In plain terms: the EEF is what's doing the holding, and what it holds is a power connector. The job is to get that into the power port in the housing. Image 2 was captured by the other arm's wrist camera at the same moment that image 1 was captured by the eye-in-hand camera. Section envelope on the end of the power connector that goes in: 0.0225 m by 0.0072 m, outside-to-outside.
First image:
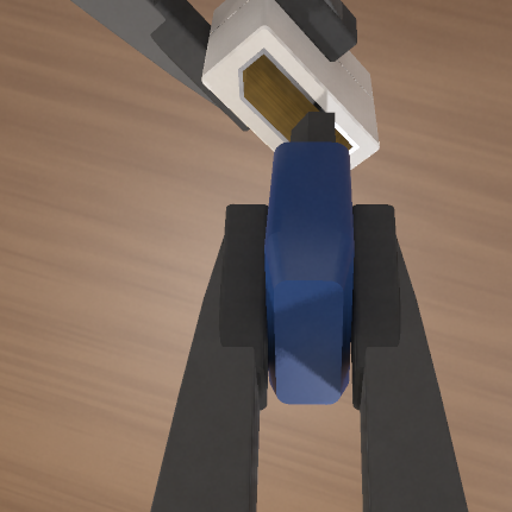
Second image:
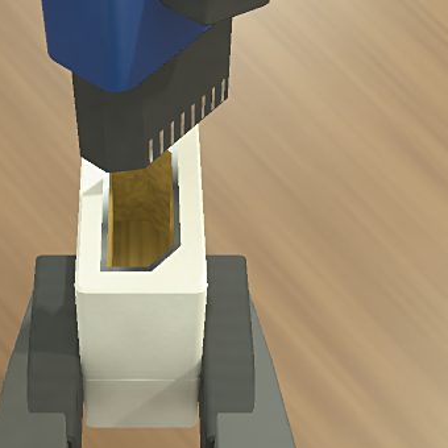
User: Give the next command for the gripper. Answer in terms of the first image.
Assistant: Swing the power connector's rear end 4° away from the viewer, pivoting on its leading end. Turn it 41° anticlockwise, as seen from its rear end. Shift the power connector 3.3 mm to the left and 8.2 mm toward the viewer. Then guide it straight in.
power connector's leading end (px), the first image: (312, 171)
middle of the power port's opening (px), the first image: (293, 115)
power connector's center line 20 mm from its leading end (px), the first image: (311, 234)
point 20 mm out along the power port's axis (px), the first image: (292, 179)
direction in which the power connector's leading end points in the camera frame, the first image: [0.00, -0.59, 0.81]
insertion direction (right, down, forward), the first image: [-0.02, -0.64, 0.76]
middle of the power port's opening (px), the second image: (140, 196)
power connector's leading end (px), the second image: (164, 120)
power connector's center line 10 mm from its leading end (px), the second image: (164, 55)
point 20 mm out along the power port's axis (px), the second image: (140, 57)
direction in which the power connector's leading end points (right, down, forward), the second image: [0.03, 0.58, 0.81]
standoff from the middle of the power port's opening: 4.8 mm
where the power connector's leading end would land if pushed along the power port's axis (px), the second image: (163, 151)
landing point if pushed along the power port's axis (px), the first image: (312, 157)
